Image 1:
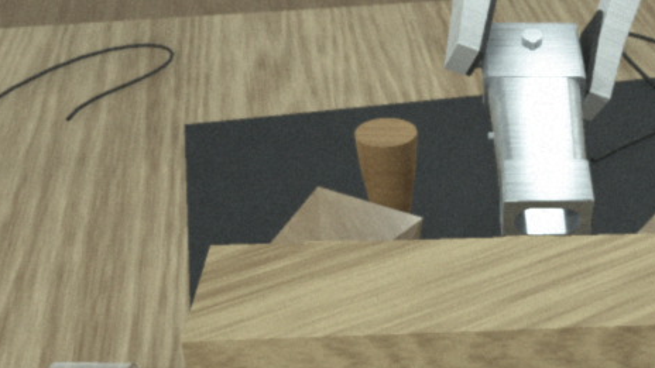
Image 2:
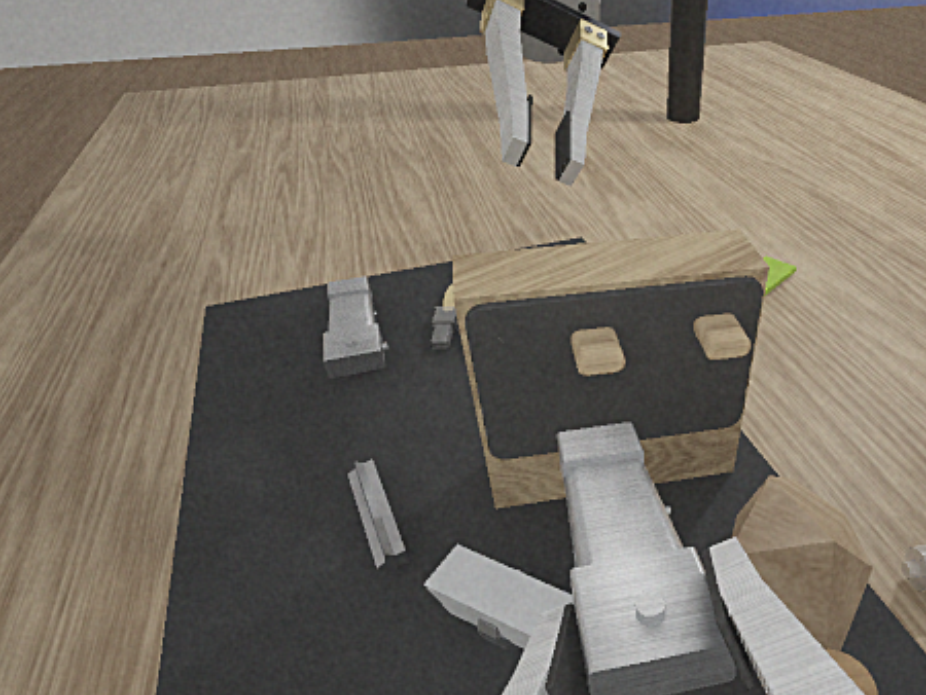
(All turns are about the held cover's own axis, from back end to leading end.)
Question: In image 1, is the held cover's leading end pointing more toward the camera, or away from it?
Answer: toward
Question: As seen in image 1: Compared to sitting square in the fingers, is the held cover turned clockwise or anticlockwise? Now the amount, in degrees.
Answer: anticlockwise, 21 deg
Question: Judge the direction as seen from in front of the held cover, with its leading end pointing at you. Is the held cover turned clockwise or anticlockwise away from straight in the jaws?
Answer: anticlockwise
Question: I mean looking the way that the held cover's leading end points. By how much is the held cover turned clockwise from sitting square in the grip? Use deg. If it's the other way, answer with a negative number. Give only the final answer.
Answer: 21
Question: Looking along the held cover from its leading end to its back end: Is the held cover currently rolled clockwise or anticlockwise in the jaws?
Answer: anticlockwise
